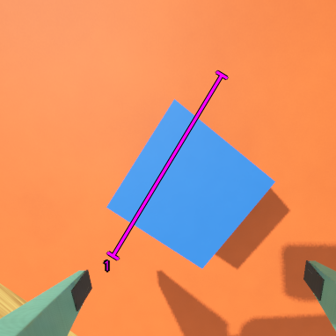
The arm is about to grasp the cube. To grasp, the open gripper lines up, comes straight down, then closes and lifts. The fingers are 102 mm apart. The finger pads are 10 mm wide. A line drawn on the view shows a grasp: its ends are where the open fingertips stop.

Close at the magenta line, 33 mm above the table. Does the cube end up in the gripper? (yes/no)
yes
